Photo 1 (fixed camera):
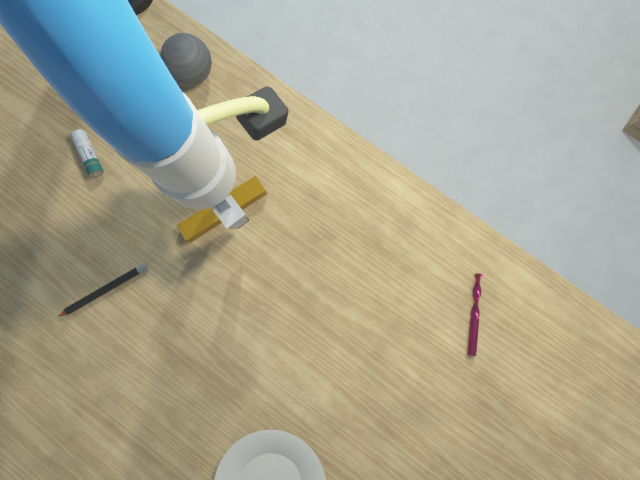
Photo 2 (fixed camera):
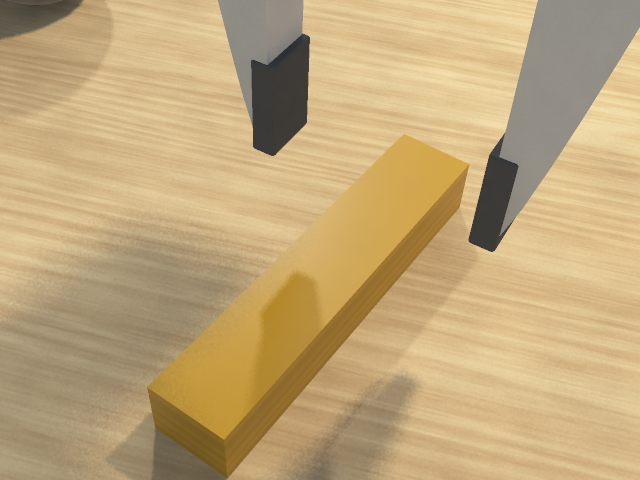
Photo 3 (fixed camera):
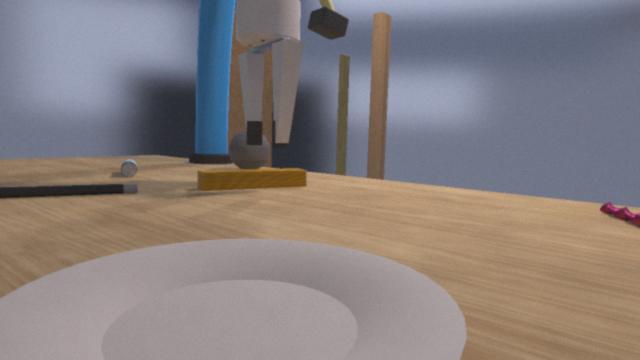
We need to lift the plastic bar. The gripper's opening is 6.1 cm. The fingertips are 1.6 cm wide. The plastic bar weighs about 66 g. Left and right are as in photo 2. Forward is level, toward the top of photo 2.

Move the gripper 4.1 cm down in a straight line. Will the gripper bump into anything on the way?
No
